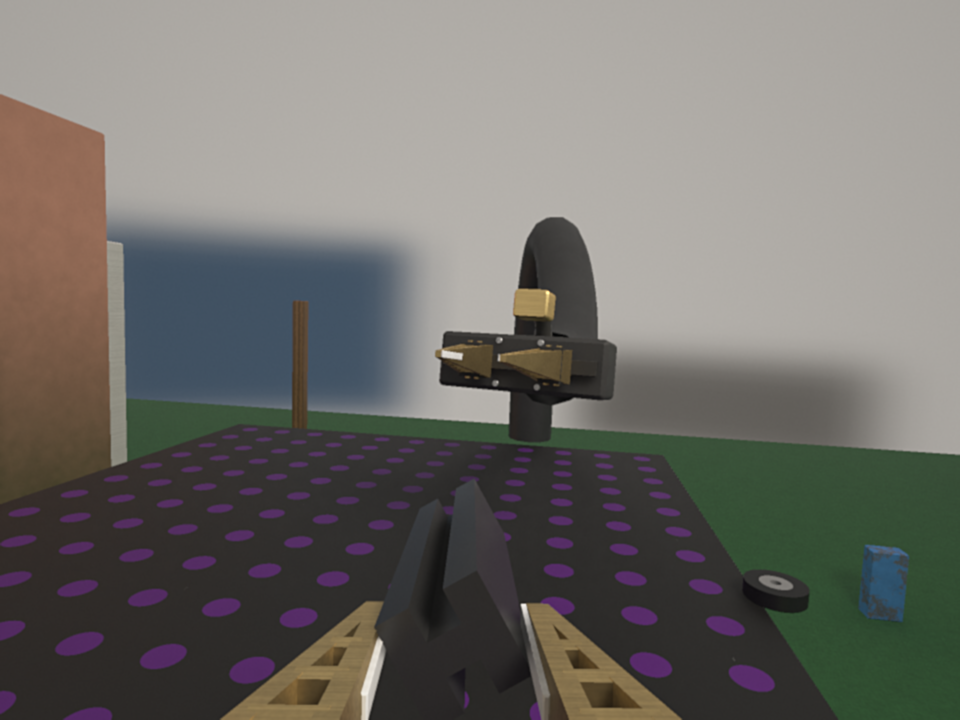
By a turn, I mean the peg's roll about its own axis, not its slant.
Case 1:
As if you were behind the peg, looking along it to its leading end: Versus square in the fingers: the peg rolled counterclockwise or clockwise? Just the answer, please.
counterclockwise
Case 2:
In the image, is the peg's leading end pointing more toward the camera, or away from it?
away
